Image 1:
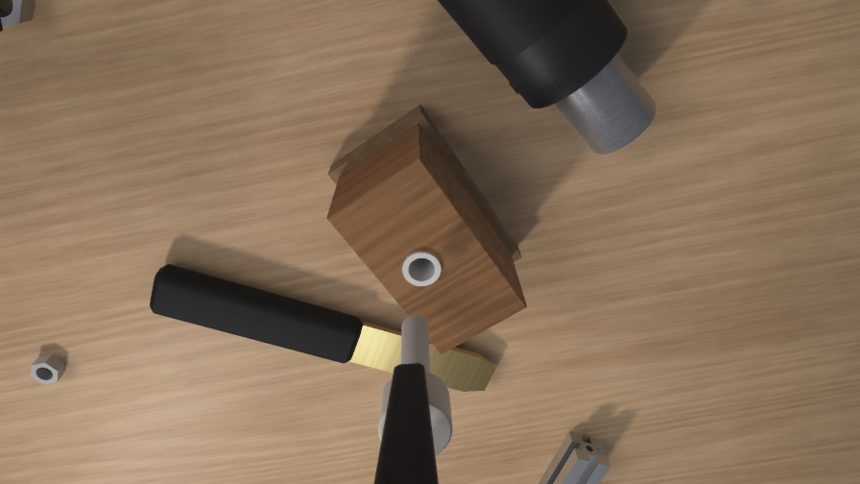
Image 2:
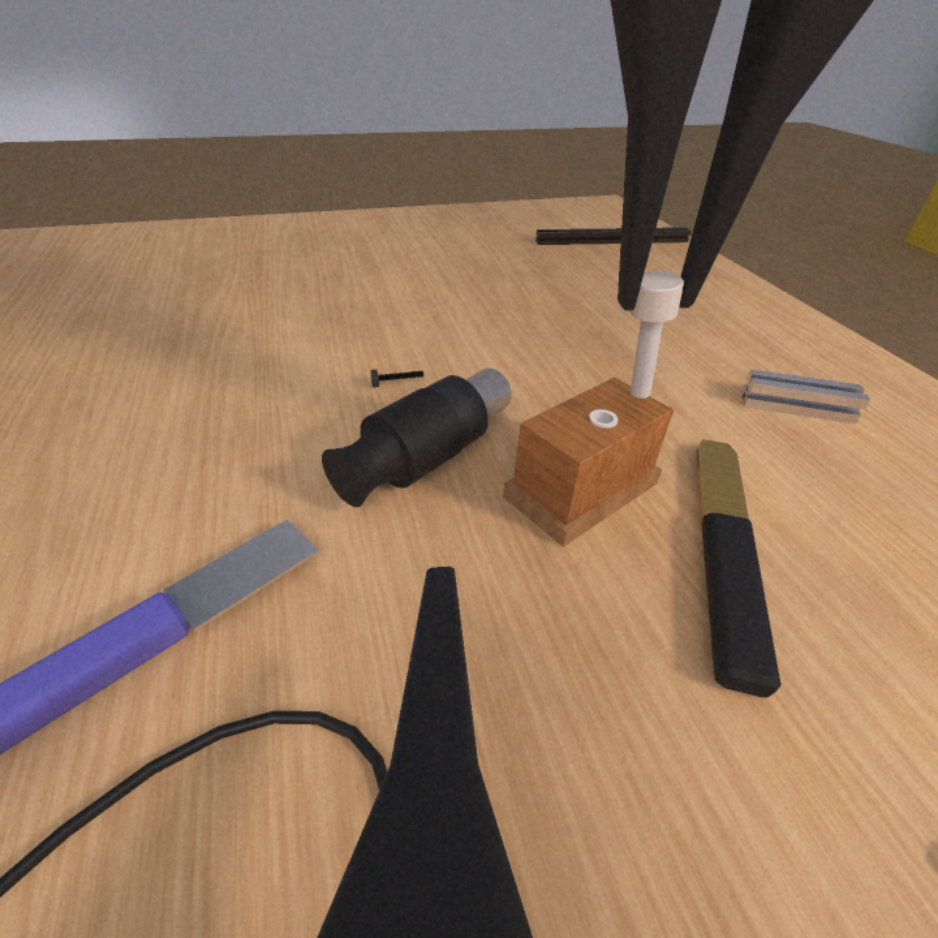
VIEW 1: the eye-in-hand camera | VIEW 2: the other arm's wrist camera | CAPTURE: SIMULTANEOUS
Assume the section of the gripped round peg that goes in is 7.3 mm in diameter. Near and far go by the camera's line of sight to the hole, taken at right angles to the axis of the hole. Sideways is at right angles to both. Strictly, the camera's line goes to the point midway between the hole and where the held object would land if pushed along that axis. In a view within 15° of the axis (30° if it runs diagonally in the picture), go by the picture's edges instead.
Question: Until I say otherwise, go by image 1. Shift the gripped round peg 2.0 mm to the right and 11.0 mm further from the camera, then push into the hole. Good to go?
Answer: No. That move goes the wrong way. Swing the gripped round peg's rear end 6.1° further from the camera, pivoting on its tip. Move the gripped round peg 2.0 mm to the right and 11.0 mm nearer to the camera. Then guide it straight in.
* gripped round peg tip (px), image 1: (415,327)
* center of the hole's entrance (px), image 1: (421,269)
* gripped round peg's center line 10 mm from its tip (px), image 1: (415,346)
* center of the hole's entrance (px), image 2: (603,417)
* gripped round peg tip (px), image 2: (640,392)
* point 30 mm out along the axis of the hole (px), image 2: (620,348)
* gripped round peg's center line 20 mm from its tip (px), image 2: (648,345)
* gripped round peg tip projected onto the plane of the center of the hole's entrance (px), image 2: (632,419)
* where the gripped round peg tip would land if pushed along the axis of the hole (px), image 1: (415,302)
